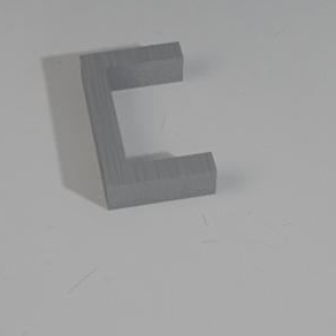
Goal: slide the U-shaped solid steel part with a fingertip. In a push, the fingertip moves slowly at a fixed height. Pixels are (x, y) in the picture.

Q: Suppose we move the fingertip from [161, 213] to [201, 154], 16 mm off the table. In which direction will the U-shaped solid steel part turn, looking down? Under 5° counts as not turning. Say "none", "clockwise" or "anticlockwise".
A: anticlockwise

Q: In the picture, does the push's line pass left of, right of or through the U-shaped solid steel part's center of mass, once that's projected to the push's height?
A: Right of it

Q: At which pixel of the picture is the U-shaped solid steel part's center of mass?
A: [129, 124]
